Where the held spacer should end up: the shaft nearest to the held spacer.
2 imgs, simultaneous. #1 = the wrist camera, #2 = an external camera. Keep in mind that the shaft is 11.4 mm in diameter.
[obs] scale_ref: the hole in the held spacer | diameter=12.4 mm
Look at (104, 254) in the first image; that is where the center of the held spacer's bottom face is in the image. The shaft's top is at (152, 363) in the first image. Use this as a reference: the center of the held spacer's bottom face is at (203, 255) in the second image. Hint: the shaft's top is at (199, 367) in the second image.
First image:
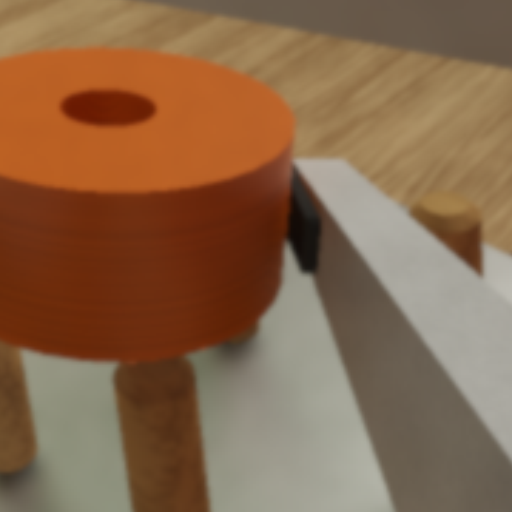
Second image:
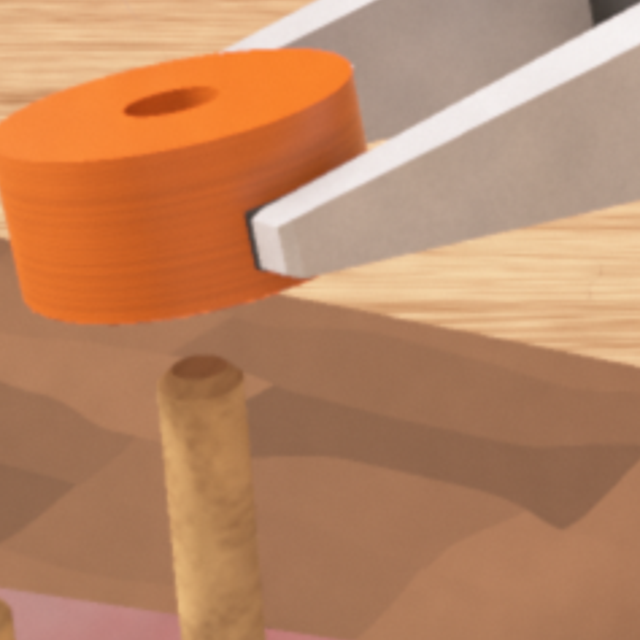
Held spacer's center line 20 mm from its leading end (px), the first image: (107, 113)
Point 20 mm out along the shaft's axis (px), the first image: (135, 236)
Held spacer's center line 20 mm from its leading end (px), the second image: (173, 108)
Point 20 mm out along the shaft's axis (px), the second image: (186, 228)
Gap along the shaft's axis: 17.7 mm
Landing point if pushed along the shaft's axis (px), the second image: (214, 378)
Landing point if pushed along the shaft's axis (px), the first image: (120, 365)
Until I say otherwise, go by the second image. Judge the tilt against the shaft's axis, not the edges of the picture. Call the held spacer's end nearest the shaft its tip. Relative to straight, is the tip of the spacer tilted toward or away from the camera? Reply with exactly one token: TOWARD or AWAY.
TOWARD
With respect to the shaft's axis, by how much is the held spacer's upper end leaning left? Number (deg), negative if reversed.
6
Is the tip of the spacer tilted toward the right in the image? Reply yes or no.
yes
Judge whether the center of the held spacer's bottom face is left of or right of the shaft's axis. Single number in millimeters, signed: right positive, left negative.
1.9
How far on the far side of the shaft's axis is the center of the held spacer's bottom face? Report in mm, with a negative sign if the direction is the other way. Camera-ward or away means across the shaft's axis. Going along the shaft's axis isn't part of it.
-4.0
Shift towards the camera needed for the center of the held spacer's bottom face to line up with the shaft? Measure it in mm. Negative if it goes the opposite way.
-4.0
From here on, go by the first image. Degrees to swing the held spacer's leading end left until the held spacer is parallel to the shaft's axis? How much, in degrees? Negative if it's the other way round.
-9
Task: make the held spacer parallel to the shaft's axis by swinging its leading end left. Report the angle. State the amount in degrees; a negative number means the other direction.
-9
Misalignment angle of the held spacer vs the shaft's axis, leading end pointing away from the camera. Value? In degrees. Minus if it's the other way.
-2
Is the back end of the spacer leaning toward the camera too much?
No
